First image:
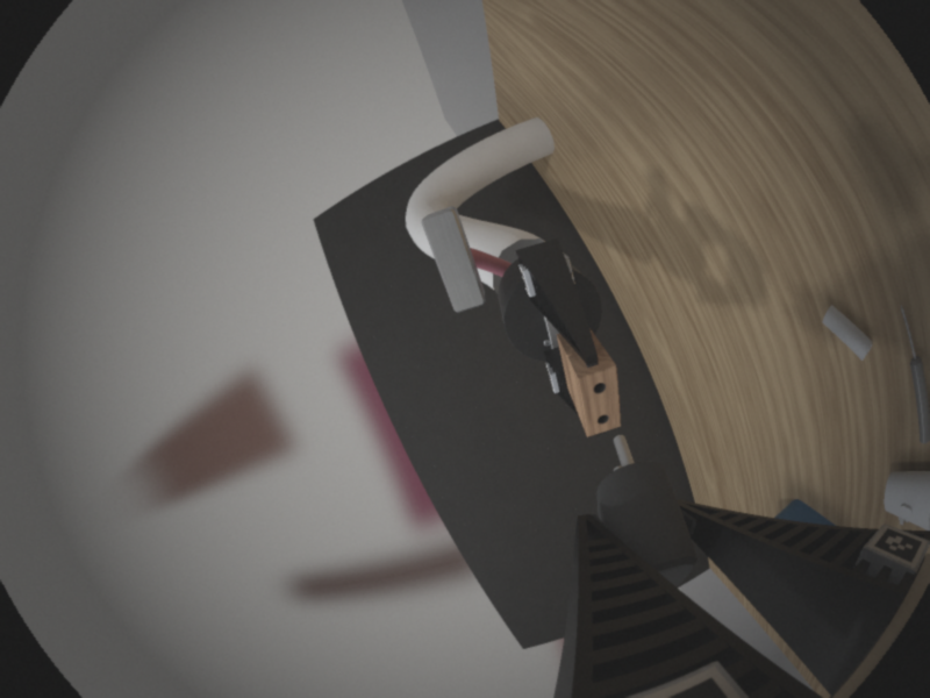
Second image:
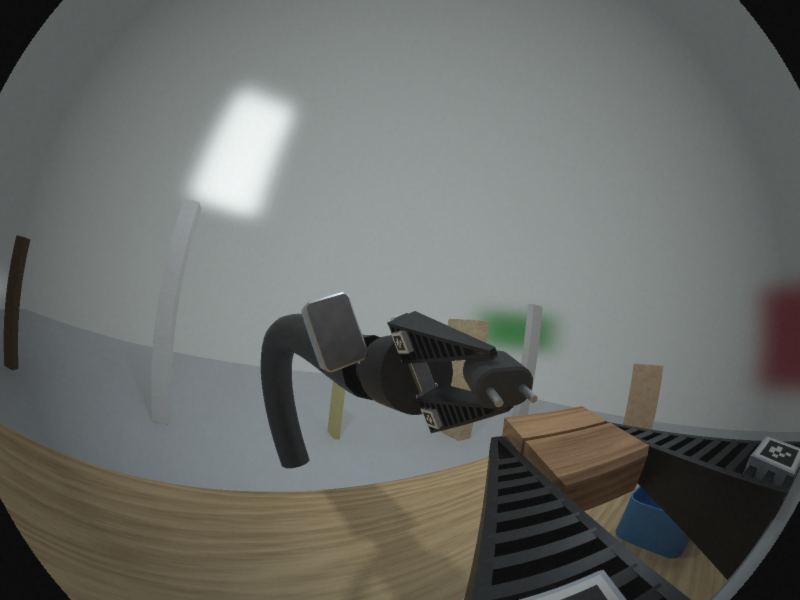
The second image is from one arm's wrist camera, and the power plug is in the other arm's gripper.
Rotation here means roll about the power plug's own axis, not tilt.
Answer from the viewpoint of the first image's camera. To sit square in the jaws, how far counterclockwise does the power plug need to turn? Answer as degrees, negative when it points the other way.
-20
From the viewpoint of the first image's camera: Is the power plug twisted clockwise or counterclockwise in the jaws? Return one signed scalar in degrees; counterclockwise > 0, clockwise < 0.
+20
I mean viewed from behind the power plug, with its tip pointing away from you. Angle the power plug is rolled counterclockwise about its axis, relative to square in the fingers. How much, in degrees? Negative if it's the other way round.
+20
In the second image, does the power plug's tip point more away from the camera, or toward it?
Toward
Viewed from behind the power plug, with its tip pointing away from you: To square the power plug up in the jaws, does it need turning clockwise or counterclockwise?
Clockwise
